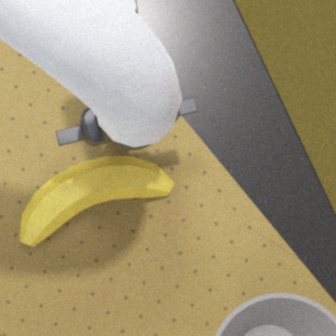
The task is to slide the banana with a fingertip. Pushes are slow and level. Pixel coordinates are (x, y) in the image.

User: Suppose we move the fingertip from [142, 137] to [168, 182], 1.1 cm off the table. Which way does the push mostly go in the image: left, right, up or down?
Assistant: down

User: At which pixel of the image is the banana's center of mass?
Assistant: [89, 191]

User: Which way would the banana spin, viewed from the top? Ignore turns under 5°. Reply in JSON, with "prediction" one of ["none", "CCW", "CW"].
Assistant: {"prediction": "CW"}
